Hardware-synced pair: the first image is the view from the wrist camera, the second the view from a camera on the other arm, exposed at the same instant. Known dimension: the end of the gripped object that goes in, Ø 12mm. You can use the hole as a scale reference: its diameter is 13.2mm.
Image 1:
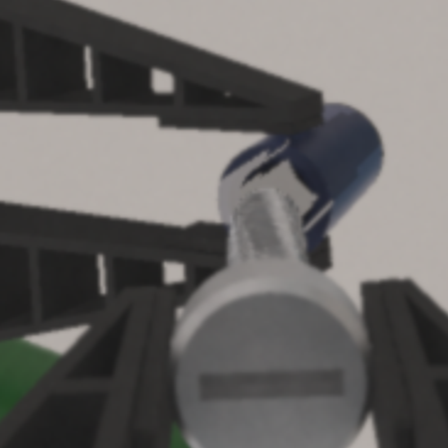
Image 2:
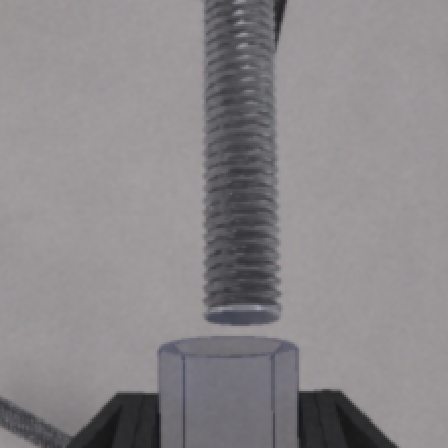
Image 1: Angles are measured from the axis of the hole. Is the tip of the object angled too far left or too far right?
Too far left

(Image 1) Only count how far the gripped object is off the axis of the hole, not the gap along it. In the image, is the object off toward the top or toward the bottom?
Bottom
